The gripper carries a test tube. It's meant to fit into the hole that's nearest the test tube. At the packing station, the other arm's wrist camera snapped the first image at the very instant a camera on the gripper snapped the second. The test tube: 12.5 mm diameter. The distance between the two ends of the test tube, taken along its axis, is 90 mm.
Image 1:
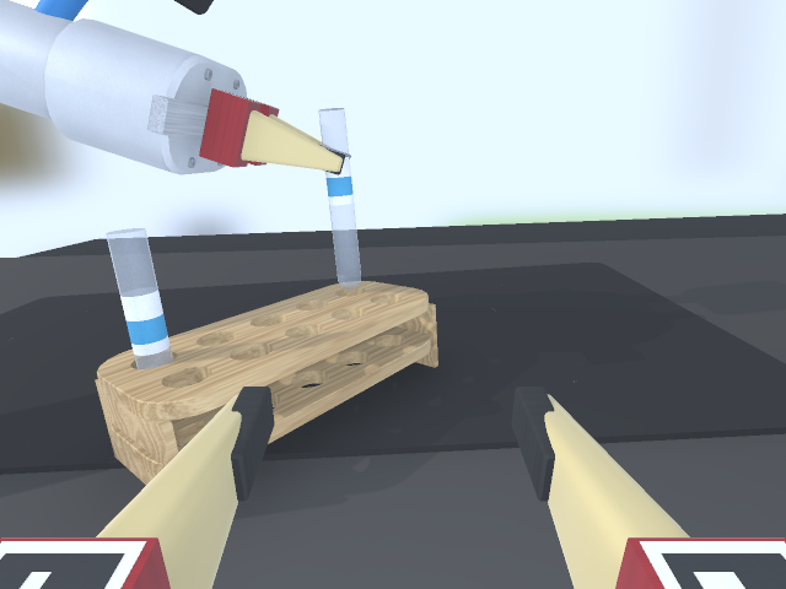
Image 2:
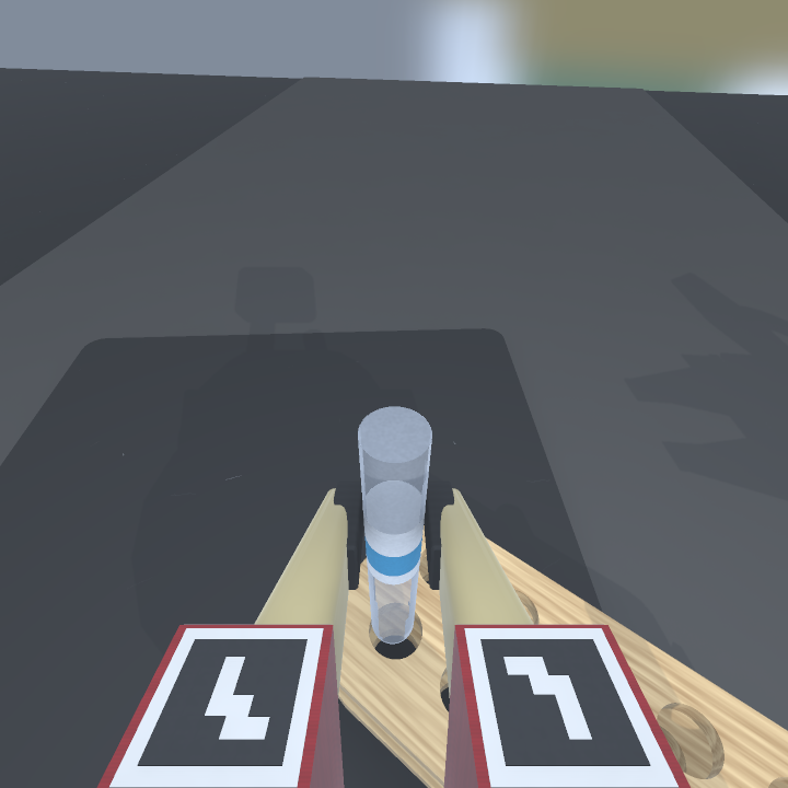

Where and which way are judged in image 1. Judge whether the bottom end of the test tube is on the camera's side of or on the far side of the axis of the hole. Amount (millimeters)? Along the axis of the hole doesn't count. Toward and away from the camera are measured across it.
0.9 mm to the far side

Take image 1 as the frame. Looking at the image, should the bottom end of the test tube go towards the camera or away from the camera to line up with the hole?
Towards

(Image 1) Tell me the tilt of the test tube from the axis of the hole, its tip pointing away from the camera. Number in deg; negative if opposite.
0

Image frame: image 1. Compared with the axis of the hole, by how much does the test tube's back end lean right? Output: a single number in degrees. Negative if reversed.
-1

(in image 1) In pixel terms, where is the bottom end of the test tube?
(350, 288)

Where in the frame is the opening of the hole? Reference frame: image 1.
(350, 292)

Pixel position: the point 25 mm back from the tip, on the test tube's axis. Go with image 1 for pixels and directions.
(345, 242)

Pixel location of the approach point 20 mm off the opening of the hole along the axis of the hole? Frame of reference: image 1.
(346, 255)

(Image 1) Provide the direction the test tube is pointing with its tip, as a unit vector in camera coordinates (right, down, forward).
[0.08, 0.96, 0.28]

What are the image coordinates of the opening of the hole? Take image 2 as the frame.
(395, 629)

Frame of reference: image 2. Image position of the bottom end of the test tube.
(392, 627)

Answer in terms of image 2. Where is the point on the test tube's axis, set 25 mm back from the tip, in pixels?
(392, 593)

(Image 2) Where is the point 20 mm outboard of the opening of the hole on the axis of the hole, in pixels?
(396, 603)

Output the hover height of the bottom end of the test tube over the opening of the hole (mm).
1.5

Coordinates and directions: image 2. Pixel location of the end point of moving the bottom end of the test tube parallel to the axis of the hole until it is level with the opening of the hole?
(392, 629)

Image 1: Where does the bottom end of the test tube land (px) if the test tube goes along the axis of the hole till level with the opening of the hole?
(351, 291)
